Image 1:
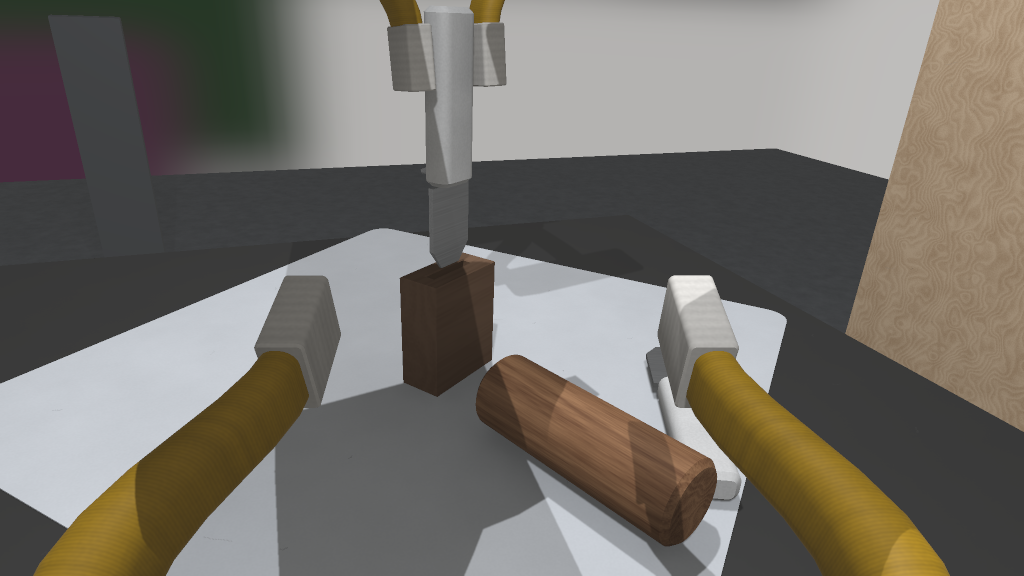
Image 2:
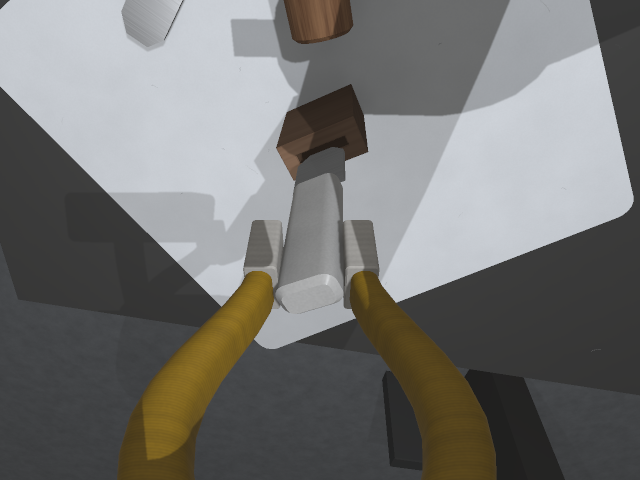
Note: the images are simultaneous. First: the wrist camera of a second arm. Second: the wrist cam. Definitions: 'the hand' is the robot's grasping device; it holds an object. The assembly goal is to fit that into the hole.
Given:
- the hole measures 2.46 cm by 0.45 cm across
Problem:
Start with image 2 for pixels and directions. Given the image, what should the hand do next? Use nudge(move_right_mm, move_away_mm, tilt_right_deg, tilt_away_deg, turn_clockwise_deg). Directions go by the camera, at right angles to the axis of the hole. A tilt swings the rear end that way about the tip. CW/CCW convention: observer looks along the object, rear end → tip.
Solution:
nudge(0.1, 0.1, 0, 0, 0)
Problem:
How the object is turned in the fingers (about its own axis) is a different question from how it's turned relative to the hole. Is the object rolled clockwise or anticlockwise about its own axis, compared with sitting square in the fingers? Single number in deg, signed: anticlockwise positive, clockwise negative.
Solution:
+24
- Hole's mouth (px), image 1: (449, 268)
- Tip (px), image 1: (449, 264)
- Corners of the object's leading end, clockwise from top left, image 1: (439, 267), (456, 260), (458, 260), (441, 268)
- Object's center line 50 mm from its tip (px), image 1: (449, 141)
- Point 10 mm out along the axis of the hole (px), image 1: (449, 245)
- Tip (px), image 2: (321, 152)
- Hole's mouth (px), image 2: (322, 150)
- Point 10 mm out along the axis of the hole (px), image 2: (321, 159)
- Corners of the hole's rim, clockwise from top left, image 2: (296, 155), (344, 136), (348, 144), (300, 163)
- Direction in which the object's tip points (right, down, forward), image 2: [0.04, -0.58, 0.81]
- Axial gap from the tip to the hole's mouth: 2.1 mm
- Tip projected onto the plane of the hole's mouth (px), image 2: (321, 150)
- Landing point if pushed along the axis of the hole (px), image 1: (449, 268)
